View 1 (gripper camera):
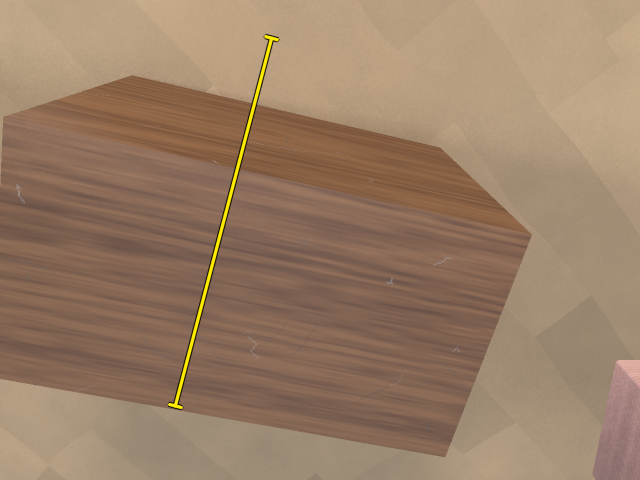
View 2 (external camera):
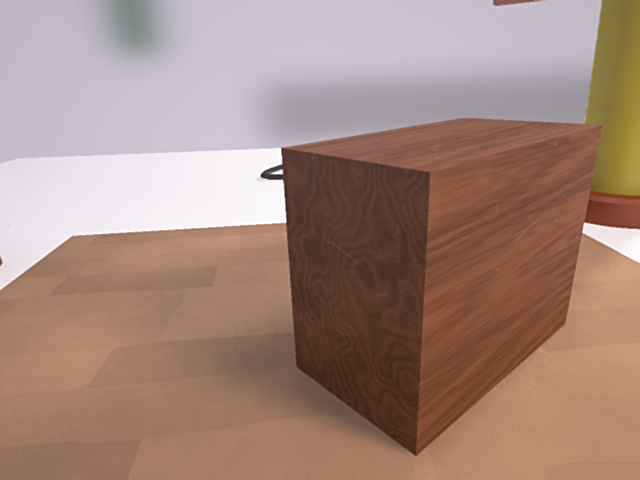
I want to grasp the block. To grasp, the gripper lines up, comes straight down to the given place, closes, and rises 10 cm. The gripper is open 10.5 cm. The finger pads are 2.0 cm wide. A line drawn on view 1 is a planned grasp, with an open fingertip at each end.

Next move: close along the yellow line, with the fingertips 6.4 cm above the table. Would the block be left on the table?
No
